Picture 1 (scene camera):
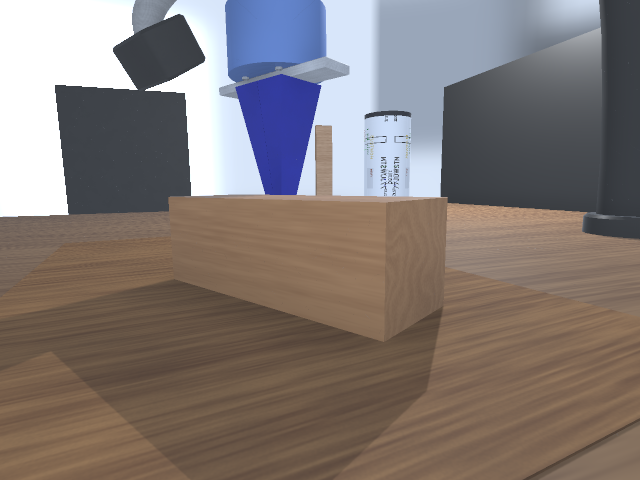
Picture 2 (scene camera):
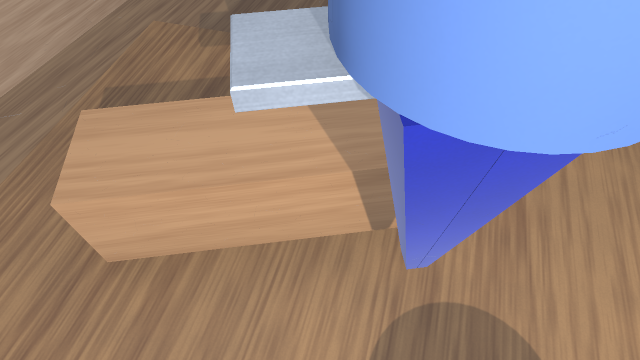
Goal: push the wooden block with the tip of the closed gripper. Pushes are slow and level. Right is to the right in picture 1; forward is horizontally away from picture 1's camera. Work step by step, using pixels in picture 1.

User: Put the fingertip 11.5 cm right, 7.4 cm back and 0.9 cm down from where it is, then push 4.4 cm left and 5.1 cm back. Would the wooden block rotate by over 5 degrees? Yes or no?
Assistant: Center of mass: [289, 244]
Path: [475, 254] to [420, 278]
Looking along the push, its line passes 7.2 cm left of the center of mass.
Pushing on the left turns it clockwise.
Answer: Yes
